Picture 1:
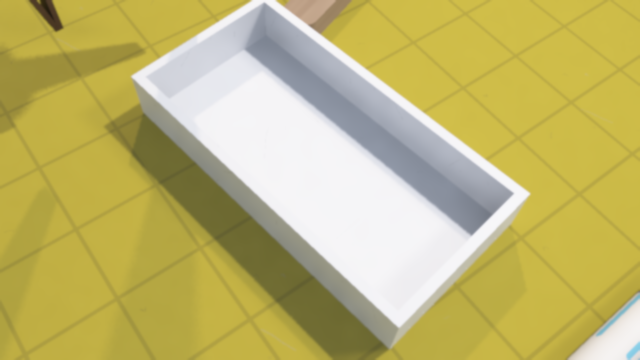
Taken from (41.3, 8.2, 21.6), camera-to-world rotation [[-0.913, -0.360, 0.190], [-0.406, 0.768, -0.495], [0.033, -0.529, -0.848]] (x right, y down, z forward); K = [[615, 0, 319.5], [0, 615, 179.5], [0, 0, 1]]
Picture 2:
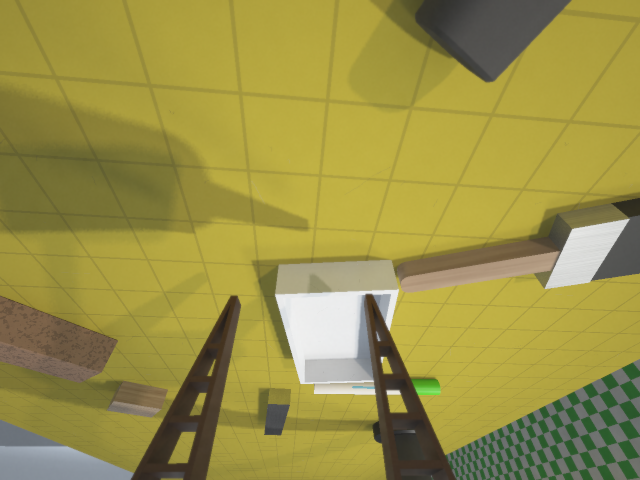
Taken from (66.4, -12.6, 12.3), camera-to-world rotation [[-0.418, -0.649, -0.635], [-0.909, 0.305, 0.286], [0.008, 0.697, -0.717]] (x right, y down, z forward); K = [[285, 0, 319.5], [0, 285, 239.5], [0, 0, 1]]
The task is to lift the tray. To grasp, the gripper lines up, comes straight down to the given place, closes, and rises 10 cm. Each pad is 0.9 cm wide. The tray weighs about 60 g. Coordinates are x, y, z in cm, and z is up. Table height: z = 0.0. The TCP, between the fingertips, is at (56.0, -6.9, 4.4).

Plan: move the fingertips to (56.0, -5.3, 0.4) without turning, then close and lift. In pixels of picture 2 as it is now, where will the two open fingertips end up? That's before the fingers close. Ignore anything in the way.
(230, 252) and (331, 250)

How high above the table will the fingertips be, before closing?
0.4 cm

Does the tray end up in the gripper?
No
